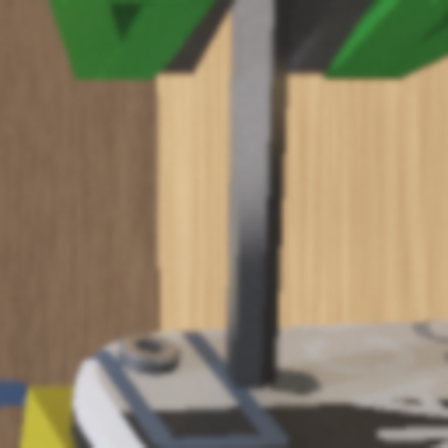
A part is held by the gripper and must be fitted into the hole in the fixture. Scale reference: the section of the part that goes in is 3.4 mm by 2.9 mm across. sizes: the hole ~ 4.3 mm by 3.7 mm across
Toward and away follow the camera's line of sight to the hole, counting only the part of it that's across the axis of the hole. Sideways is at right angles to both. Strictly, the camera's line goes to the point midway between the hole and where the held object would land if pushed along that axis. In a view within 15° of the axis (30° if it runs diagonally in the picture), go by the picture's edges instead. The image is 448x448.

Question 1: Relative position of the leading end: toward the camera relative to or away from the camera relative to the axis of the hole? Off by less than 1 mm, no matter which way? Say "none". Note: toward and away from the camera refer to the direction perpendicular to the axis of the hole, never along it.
Toward
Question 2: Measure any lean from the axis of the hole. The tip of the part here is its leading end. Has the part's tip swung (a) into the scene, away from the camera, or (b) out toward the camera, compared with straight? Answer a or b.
a
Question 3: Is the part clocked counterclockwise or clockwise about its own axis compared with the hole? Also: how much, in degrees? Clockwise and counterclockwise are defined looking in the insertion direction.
Can't tell exactly from this view: probably between 20° clockwise and 12° counterclockwise. I'd look again from closer, or from another side.
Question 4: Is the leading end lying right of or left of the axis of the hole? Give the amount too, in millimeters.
Left, 3 mm
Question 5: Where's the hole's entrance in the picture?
(291, 381)
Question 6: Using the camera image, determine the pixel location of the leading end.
(251, 378)
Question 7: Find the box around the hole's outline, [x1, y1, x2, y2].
[259, 367, 322, 395]
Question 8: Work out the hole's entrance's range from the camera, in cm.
14.0 cm
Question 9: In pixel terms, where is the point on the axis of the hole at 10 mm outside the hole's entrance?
(317, 253)
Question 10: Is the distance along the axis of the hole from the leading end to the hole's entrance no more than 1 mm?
Yes
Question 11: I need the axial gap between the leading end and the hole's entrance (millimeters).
1 mm
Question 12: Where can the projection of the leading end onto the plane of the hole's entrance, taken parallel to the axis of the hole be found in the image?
(249, 384)
